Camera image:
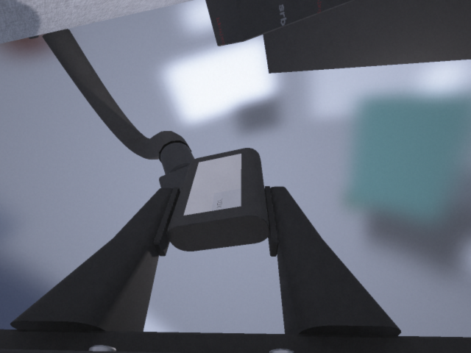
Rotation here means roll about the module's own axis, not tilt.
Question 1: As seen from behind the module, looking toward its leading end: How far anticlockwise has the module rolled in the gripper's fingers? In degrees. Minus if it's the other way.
+13
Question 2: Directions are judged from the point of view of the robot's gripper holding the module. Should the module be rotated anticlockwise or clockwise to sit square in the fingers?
clockwise
